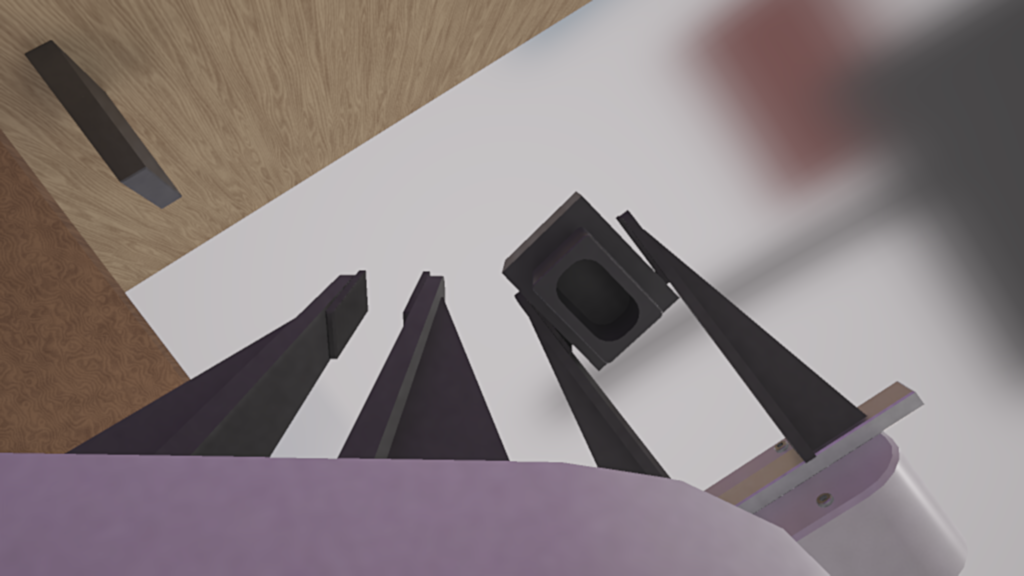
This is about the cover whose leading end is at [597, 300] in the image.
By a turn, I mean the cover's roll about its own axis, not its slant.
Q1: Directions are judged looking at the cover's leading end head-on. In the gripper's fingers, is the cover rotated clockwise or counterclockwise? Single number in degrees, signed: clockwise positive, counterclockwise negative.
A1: -7

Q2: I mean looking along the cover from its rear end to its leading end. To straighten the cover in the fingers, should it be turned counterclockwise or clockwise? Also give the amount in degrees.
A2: Counterclockwise, 7°

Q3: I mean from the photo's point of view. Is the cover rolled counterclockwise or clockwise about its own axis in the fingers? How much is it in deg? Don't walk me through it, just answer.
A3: Counterclockwise, 7°
